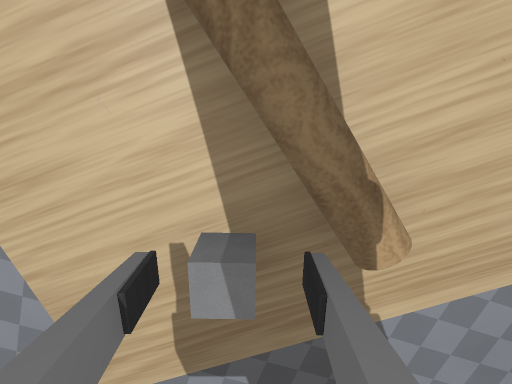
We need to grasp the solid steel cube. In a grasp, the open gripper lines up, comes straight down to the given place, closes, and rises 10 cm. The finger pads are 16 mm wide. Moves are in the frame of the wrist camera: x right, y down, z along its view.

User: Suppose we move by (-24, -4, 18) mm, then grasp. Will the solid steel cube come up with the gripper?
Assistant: No.
